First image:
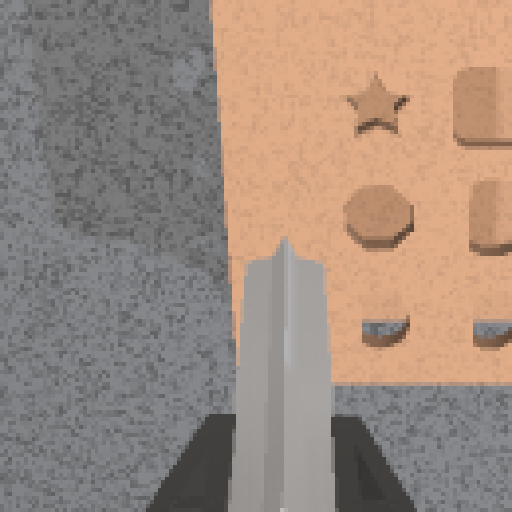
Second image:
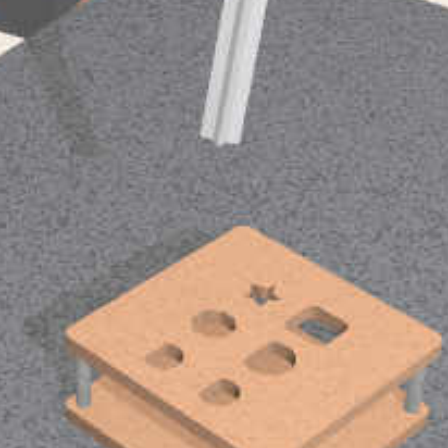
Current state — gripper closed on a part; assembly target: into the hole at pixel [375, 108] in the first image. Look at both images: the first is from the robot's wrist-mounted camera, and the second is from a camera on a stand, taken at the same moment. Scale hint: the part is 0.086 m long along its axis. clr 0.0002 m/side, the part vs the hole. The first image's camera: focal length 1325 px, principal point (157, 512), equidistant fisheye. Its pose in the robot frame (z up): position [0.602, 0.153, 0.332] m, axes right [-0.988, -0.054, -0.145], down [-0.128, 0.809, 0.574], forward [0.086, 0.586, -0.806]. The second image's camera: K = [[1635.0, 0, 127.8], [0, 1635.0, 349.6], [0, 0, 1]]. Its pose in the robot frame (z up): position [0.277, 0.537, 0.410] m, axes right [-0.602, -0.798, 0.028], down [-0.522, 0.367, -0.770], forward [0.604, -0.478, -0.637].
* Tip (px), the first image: (284, 274)
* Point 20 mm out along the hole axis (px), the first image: (376, 141)
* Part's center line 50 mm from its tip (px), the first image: (283, 410)
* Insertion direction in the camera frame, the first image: [0.14, -0.57, 0.81]
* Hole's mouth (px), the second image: (261, 293)
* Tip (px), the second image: (220, 136)
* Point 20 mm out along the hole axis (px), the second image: (266, 244)
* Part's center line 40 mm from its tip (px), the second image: (241, 22)
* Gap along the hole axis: 58.6 mm
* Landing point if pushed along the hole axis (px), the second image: (209, 285)
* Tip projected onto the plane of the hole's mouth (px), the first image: (302, 153)

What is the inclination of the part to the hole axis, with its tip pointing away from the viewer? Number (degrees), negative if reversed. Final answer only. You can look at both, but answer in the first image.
5

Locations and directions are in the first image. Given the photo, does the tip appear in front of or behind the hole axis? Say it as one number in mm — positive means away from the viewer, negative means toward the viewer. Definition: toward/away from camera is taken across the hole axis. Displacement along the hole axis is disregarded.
10.8

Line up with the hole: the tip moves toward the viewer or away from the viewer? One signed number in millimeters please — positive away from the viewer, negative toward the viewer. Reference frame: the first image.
-10.8

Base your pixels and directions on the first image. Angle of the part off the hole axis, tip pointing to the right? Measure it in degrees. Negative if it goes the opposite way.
-3

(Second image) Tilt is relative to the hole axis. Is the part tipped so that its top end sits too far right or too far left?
right

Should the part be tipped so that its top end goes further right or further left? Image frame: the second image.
left

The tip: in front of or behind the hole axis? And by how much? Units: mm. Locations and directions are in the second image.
Behind, 2.1 mm

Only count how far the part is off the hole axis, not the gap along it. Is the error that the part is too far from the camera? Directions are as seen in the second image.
Yes
